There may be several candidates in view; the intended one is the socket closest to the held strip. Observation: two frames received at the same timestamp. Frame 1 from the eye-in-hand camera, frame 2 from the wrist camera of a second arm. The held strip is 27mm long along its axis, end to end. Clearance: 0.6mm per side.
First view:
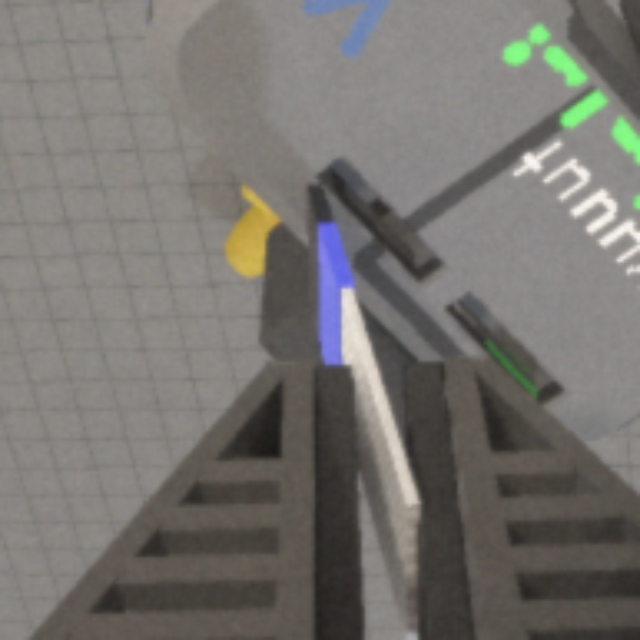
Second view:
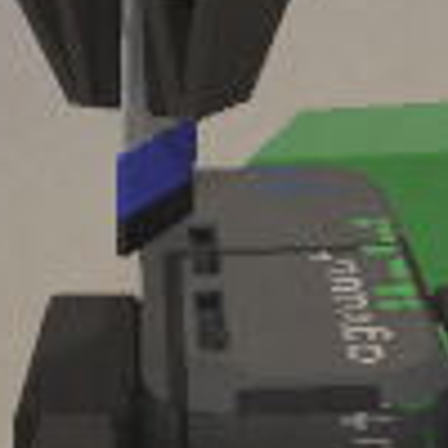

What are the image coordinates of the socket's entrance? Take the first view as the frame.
[381, 224]
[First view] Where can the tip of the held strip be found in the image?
[315, 246]
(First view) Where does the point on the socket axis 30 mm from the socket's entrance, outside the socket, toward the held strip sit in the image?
[444, 574]
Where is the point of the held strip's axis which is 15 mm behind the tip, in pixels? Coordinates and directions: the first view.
[365, 413]
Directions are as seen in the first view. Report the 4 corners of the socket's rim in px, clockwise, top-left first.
[314, 178], [341, 159], [446, 268], [420, 287]
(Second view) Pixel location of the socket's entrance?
[203, 247]
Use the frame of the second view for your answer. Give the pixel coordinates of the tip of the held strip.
[155, 233]
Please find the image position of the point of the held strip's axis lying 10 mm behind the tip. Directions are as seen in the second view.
[158, 131]
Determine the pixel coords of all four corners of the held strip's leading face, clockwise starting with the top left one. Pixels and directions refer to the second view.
[115, 255], [184, 209], [193, 213], [125, 259]
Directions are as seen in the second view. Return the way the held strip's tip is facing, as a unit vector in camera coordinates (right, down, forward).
[-0.04, 0.91, 0.41]
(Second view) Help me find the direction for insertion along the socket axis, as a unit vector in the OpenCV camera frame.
[0.01, 0.96, 0.29]
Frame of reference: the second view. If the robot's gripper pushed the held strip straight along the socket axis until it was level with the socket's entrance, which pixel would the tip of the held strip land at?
[155, 239]
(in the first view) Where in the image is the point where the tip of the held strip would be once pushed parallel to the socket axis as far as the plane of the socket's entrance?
[315, 240]
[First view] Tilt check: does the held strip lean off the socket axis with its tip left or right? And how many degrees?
6° left
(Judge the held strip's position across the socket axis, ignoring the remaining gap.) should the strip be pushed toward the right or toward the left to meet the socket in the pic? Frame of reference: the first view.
toward the right
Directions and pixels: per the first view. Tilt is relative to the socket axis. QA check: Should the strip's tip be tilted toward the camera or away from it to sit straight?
The tip should be tilted 5° away from the camera.
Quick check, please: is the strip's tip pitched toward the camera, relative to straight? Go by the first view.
Yes
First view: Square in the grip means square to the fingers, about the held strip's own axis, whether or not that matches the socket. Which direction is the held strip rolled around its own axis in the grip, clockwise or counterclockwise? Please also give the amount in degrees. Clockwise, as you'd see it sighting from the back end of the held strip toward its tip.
1° clockwise
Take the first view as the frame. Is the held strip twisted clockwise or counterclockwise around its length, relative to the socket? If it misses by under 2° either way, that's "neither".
Clockwise
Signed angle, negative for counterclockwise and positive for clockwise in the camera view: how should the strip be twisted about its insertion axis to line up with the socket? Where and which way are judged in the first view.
-37°
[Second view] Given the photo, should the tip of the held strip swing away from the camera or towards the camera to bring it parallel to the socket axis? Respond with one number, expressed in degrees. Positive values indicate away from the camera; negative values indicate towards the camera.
-8
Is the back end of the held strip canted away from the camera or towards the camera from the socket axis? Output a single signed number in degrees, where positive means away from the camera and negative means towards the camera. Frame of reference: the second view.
-8
